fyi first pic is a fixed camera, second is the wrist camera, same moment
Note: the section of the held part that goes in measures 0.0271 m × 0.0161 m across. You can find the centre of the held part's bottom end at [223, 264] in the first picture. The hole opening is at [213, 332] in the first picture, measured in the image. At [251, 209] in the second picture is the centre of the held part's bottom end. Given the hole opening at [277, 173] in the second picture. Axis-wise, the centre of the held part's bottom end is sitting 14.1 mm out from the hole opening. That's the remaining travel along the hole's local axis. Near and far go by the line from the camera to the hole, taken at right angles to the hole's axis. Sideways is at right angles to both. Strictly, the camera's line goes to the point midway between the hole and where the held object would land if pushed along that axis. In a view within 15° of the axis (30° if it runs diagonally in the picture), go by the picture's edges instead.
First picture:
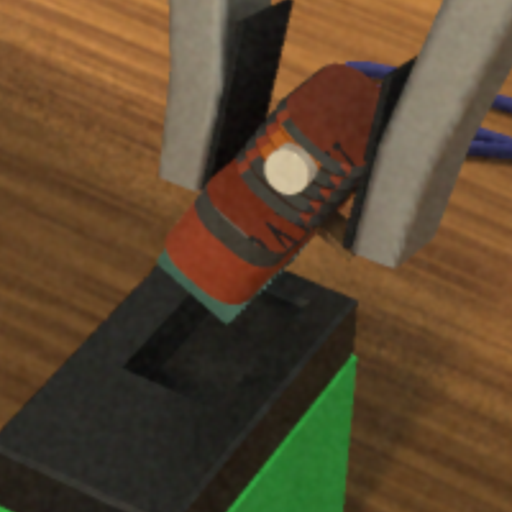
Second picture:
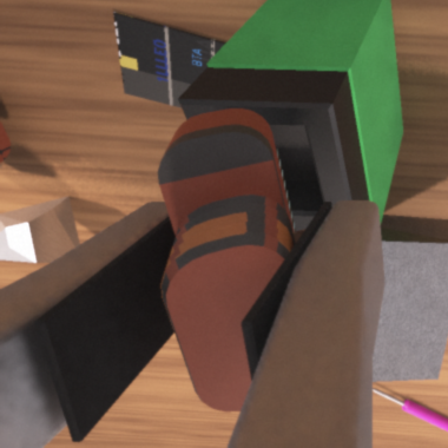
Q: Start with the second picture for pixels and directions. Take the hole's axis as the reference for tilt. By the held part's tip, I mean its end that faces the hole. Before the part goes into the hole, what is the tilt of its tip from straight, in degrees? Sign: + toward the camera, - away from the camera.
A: -28°
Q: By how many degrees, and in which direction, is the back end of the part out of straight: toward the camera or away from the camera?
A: 28°, toward the camera
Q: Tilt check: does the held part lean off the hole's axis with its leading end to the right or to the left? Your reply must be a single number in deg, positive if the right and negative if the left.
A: -12
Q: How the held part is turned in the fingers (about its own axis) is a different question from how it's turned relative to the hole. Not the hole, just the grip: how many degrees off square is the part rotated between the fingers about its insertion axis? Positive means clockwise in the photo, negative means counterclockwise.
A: -3°
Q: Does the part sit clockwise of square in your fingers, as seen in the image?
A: No
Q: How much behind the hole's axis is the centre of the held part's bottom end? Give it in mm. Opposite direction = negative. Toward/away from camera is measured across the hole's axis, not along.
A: -2.2
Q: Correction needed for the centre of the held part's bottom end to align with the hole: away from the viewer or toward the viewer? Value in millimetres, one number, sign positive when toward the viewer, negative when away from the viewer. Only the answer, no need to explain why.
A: -2.2
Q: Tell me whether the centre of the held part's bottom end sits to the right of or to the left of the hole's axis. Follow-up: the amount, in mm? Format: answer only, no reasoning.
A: left, 1.4 mm
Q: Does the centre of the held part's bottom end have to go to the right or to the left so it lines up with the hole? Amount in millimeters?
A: right, 1.4 mm
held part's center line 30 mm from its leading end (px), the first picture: [319, 147]
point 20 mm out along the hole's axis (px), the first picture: [216, 248]
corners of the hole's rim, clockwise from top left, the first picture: [212, 264], [302, 302], [215, 405], [121, 363]
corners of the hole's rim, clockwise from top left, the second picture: [223, 125], [302, 128], [324, 214], [255, 211]
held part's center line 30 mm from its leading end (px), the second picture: [246, 297]
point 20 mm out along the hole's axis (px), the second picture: [243, 239]
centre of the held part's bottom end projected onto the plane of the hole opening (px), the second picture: [275, 165]
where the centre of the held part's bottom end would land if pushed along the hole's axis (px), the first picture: [221, 323]
